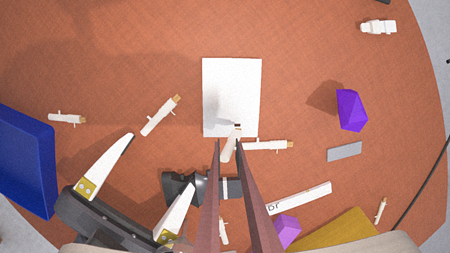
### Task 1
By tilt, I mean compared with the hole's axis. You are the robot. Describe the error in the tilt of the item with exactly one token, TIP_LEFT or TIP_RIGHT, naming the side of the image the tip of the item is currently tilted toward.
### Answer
TIP_RIGHT

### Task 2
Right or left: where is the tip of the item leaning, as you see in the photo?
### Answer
right
